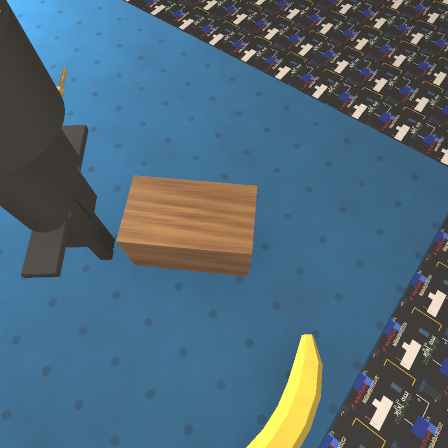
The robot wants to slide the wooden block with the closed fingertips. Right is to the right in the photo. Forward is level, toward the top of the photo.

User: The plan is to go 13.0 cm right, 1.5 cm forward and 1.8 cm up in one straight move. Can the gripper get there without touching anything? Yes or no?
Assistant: No
